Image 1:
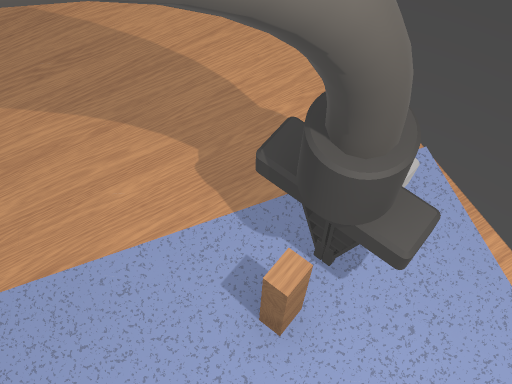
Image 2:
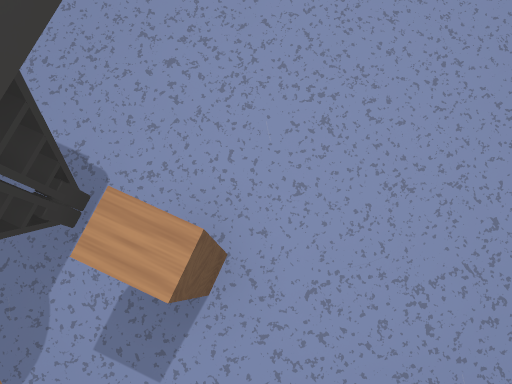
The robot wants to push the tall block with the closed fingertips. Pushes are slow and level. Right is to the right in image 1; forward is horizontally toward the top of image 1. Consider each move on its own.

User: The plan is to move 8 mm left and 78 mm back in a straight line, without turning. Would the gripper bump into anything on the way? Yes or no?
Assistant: Yes

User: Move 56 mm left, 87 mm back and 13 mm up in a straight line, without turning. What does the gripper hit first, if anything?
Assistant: The tall block
